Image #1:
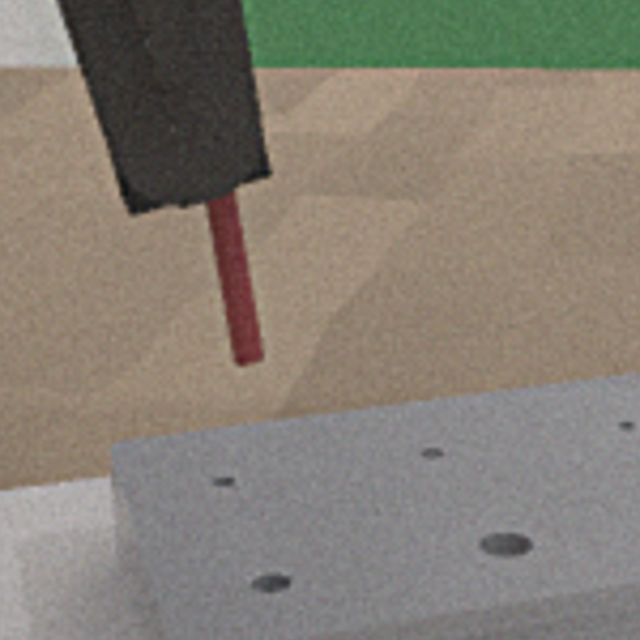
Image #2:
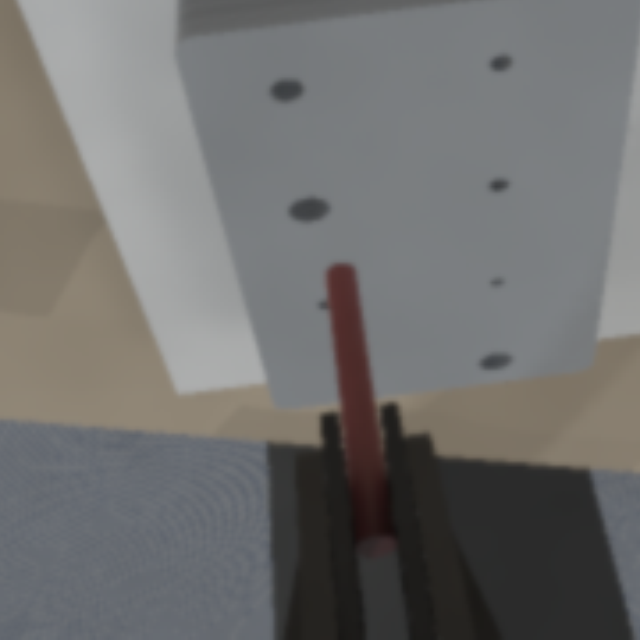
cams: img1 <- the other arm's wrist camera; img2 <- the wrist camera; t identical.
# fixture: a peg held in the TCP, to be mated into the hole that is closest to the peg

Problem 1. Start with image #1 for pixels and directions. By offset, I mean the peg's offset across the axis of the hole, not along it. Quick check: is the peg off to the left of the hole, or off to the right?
It's off to the left.

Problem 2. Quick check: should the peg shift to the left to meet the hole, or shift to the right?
It should shift to the right.

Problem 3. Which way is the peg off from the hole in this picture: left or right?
left

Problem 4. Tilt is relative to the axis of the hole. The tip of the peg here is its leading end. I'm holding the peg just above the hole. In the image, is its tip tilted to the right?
Yes

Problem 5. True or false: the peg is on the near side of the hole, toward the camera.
False

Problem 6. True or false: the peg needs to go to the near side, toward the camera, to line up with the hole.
True

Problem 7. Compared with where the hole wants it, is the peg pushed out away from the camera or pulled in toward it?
Pushed out
